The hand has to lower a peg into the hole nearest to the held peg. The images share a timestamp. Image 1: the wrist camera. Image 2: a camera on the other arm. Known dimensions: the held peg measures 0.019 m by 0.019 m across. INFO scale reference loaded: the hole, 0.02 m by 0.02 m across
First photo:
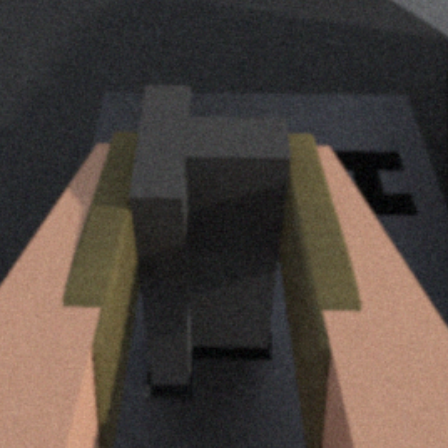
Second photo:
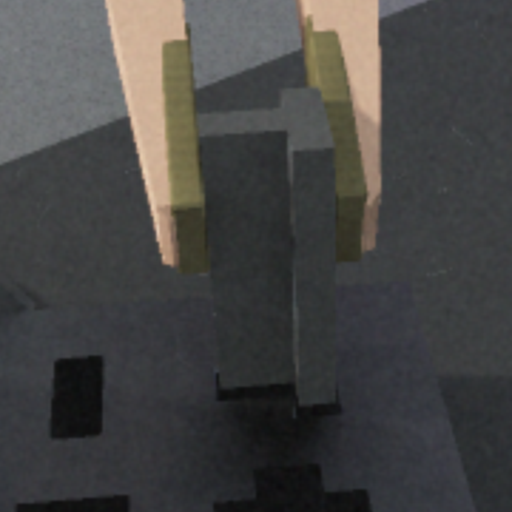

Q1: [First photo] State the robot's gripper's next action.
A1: It's lined up and straight, so push it straight in.
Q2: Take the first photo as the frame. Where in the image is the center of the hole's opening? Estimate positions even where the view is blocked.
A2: x=211, y=334
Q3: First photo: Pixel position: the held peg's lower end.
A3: x=211, y=326
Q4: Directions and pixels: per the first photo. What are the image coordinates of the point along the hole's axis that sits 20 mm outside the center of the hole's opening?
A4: x=211, y=270
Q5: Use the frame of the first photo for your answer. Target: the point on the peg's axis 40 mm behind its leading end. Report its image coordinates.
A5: x=212, y=176
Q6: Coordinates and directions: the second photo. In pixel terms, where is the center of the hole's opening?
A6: x=274, y=379
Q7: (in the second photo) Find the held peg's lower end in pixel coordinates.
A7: x=274, y=371
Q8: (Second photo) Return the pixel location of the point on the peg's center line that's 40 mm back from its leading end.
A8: x=264, y=166
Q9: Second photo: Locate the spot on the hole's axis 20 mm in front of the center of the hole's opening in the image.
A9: x=270, y=285
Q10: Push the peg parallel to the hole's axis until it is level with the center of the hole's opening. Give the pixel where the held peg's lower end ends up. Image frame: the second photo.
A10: x=274, y=380
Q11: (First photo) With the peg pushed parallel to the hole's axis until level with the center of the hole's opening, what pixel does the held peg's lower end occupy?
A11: x=211, y=332
